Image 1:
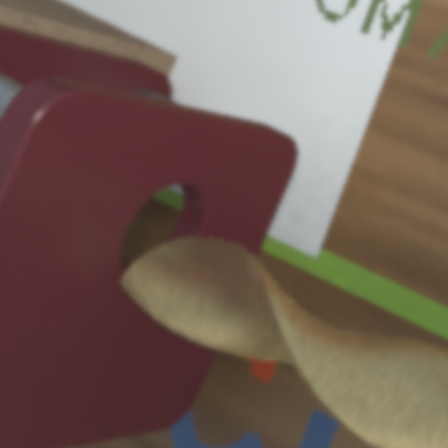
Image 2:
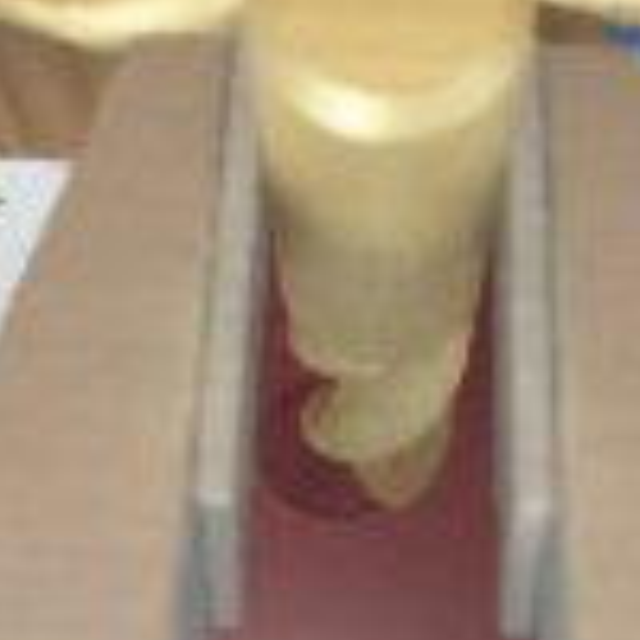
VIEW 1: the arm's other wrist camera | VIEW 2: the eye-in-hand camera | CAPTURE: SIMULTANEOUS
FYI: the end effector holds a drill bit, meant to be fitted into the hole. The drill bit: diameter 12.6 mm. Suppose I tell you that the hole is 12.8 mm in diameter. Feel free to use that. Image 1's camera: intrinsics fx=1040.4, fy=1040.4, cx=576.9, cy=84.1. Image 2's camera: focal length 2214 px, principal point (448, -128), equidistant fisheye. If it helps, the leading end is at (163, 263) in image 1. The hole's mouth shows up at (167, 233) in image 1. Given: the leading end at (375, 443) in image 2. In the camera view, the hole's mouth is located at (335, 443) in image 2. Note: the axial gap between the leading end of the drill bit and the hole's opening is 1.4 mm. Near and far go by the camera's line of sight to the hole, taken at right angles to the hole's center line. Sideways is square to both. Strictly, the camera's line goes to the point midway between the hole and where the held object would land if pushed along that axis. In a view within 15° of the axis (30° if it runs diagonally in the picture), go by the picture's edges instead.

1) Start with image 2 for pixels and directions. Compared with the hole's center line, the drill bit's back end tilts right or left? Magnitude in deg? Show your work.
Leading end at (375, 443)
50 mm back along its center line: (379, 306)
If it were straight, that would be at (410, 297)
The difference has a component of 30.7 px left
At about 15.09 px/mm, that's 30.7 / 15.09 = 2.0 mm
Its back end leans asin(2.0 / 50) = 2° that way, so its leading end points right
=> left, 2 deg
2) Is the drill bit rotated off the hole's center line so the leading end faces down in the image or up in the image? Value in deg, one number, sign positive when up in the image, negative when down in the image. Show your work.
Leading end at (375, 443)
50 mm back along its center line: (379, 306)
If it were straight, that would be at (410, 297)
The difference has a component of 9.4 px down in the image
At about 14.52 px/mm, that's 9.4 / 14.52 = 0.6 mm
Its back end leans asin(0.6 / 50) = 1° that way, so its leading end points up in the image
=> 1
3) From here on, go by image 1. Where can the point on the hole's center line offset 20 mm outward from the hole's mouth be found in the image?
(283, 301)
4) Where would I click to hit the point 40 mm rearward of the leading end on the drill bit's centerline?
(416, 400)
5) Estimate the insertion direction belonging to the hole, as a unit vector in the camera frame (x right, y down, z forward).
[-0.85, -0.35, 0.39]
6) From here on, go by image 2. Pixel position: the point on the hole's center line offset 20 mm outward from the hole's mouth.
(342, 394)
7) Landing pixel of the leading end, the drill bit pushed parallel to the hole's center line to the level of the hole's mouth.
(374, 446)
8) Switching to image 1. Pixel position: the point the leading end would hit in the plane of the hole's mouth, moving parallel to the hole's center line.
(155, 258)
